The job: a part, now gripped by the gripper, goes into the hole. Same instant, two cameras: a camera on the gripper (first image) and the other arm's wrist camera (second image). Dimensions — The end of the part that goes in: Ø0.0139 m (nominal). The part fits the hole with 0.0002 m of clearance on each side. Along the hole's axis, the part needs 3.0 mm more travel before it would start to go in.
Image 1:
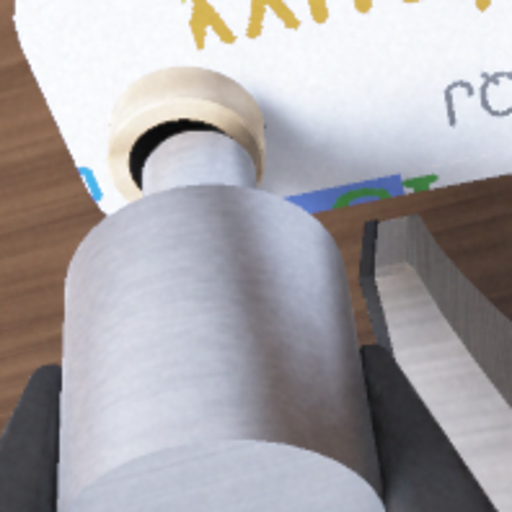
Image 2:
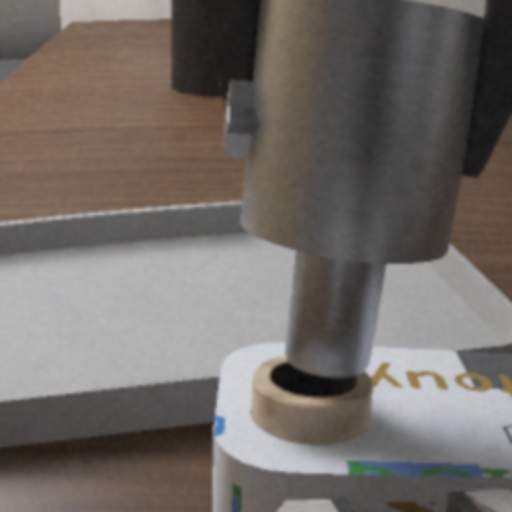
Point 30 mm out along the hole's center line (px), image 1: (179, 342)
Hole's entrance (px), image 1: (185, 165)
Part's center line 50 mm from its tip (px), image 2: (369, 39)
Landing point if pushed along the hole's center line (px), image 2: (325, 376)
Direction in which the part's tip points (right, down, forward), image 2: [-0.09, 0.89, 0.45]
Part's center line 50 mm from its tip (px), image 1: (220, 500)
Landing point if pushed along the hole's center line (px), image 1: (199, 158)

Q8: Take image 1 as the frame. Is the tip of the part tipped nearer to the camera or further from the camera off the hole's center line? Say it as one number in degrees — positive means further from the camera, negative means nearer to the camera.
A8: 1.4
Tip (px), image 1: (199, 174)
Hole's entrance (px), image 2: (313, 377)

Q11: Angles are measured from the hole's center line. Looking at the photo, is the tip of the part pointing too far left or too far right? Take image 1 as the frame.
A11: It's pointing too far left.

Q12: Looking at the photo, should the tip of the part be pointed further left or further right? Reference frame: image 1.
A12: It should be pointed further right.
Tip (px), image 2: (326, 359)

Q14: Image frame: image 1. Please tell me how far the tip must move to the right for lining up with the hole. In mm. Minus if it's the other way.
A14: -1.7

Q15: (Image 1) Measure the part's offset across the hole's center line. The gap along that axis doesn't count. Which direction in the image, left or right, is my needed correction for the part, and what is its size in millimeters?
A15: Left, 1.7 mm

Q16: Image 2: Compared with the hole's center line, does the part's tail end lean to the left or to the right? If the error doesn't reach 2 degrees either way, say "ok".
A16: Right

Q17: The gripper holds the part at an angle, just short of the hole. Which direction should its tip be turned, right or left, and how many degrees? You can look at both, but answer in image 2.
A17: Right, 3.4 degrees

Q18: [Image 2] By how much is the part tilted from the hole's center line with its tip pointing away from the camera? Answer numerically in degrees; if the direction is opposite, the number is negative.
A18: -0.7

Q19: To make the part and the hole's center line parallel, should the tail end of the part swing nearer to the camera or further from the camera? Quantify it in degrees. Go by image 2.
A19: Nearer, 0.7 degrees
